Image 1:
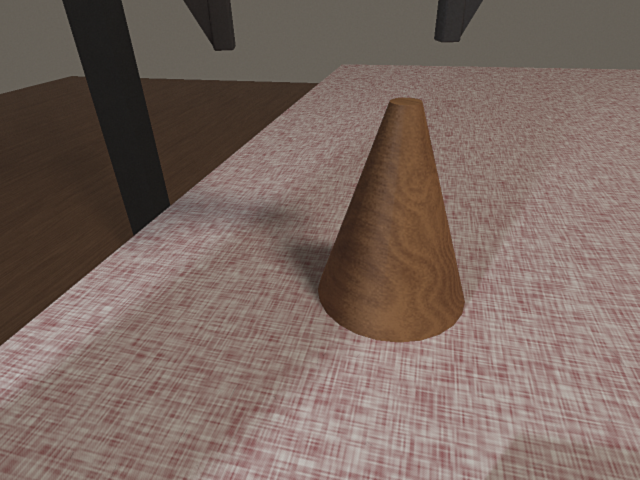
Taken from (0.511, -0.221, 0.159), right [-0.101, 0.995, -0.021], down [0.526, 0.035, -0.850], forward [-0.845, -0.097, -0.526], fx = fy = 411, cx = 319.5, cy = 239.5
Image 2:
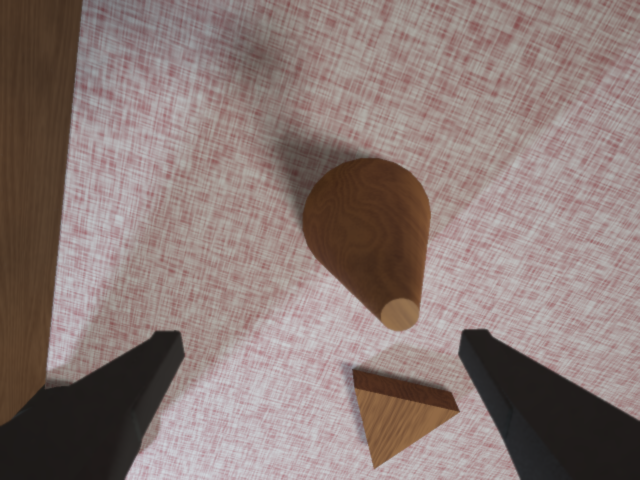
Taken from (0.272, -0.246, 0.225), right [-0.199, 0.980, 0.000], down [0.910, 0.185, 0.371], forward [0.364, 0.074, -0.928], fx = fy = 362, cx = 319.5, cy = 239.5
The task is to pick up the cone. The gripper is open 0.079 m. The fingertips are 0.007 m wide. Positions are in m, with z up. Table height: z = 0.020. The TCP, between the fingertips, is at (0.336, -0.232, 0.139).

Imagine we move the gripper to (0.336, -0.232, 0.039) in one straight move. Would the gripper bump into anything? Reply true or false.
true

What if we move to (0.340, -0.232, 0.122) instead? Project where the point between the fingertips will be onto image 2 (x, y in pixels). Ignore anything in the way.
(318, 318)

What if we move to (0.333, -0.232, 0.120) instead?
(323, 298)

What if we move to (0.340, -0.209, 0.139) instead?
(397, 364)

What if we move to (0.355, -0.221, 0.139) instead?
(344, 398)
